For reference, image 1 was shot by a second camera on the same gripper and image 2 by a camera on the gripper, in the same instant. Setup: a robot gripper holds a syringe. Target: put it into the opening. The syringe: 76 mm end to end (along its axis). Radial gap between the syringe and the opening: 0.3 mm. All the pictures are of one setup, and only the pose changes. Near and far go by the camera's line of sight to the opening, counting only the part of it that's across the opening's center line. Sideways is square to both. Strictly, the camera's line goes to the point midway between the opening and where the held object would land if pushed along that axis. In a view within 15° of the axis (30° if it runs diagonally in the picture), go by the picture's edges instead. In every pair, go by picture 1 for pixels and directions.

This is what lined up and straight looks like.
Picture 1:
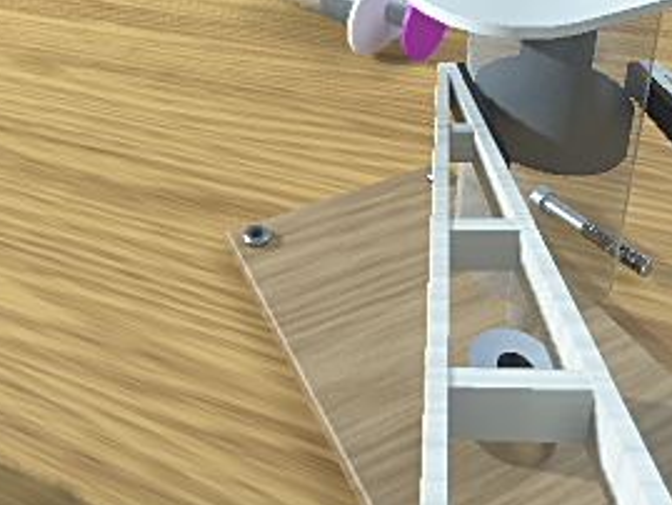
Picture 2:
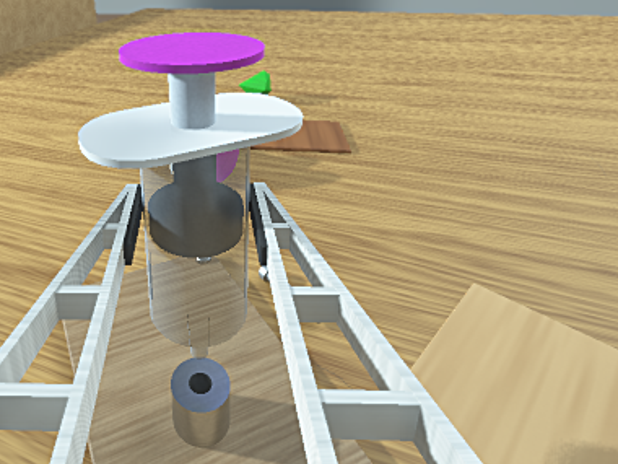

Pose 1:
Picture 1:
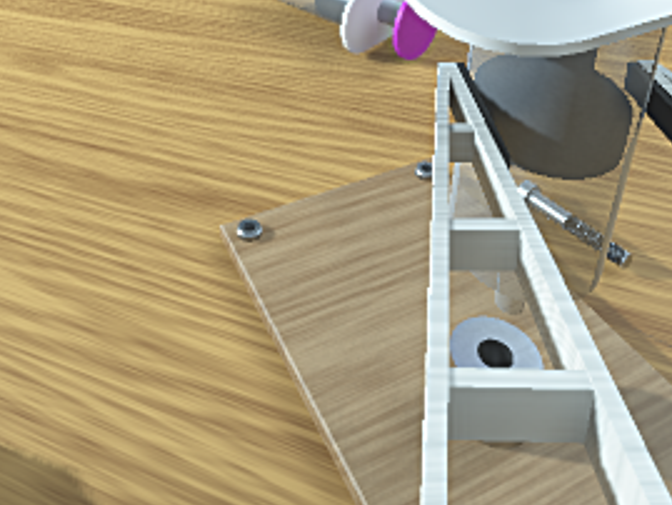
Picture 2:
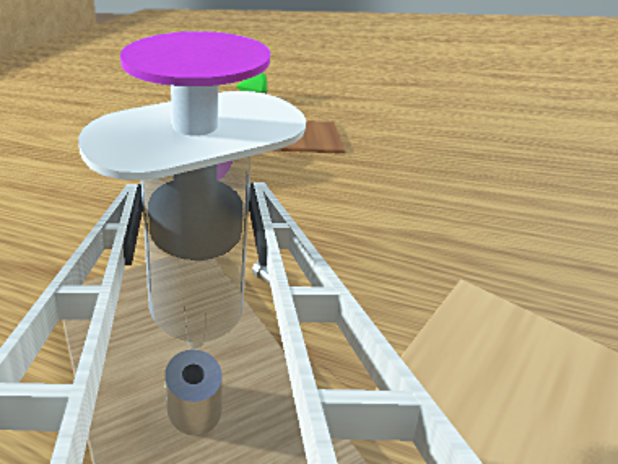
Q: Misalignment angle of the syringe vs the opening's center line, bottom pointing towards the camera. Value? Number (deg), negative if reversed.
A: -4
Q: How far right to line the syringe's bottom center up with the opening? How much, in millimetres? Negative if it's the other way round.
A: -1.2
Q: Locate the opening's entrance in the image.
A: (495, 354)

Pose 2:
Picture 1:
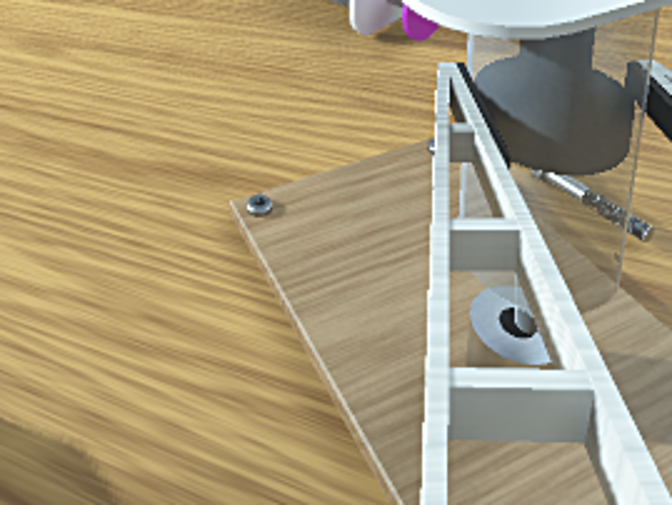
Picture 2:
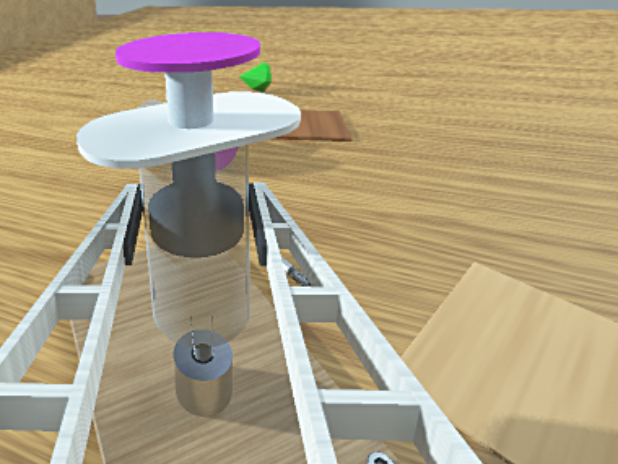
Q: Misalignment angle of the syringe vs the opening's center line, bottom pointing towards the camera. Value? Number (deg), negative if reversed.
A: 0
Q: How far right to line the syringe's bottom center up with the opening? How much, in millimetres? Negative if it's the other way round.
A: -1.6
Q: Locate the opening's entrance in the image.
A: (517, 322)

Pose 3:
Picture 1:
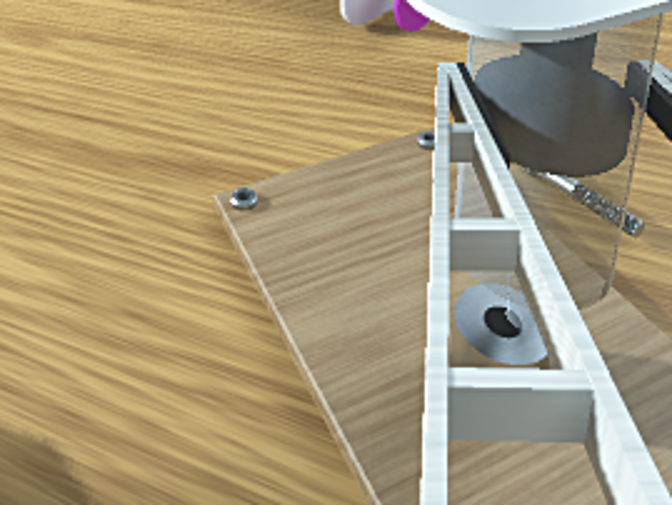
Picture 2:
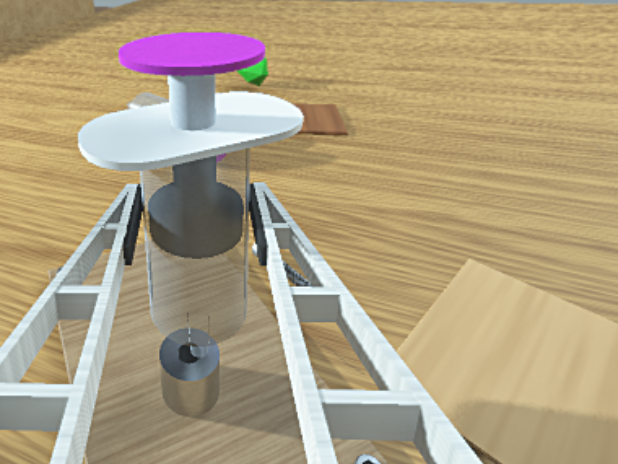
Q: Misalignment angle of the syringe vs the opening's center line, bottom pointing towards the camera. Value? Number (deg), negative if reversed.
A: 0
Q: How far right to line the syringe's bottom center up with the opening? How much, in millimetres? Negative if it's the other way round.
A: -2.5
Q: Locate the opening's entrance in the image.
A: (502, 321)
